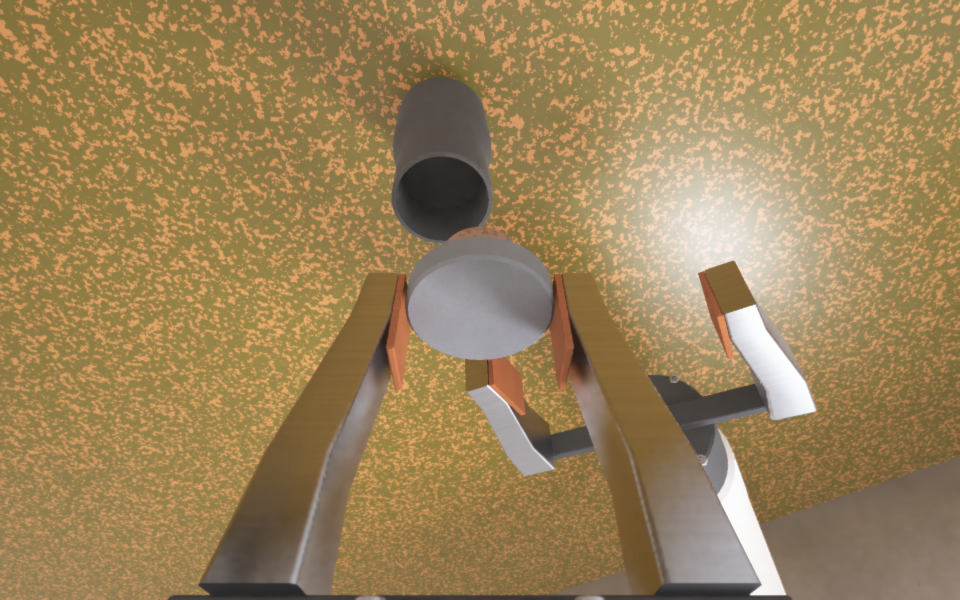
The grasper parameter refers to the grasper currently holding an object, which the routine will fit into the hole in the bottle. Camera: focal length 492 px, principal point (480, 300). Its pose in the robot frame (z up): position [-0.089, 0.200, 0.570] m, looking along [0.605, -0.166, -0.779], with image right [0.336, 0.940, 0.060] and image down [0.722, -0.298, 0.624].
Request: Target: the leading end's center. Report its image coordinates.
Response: (479, 258)
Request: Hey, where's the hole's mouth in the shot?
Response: (442, 201)
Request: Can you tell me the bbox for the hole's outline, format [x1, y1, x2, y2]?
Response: [395, 156, 488, 240]
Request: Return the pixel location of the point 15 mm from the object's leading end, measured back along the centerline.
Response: (479, 288)
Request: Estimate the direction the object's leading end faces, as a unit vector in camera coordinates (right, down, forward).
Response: [0.00, -0.70, 0.71]
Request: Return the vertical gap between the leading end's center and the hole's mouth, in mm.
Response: 20.6 mm
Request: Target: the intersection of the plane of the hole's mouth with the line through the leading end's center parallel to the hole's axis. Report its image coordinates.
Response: (476, 227)
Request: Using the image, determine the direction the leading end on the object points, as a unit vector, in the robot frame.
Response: [-0.07, 0.09, -0.99]
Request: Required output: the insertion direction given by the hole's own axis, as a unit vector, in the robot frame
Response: [0.00, 0.00, -1.00]
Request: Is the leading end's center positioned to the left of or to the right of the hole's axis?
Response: Right
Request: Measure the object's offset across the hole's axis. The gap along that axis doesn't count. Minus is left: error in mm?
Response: 11.8 mm
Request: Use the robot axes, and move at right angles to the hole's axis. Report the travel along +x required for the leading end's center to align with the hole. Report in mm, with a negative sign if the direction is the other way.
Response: -14.6
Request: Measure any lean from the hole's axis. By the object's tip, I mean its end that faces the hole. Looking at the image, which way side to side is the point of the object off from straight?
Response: Right
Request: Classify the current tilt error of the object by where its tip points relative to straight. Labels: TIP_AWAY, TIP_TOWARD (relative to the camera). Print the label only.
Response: TIP_TOWARD
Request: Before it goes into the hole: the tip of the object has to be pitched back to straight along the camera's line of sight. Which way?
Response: Away from the lens
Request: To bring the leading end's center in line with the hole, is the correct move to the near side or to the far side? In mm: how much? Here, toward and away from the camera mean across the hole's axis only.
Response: Near side, 11.5 mm
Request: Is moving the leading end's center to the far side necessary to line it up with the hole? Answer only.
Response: No
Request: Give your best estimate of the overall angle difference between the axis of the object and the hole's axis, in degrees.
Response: 7 degrees
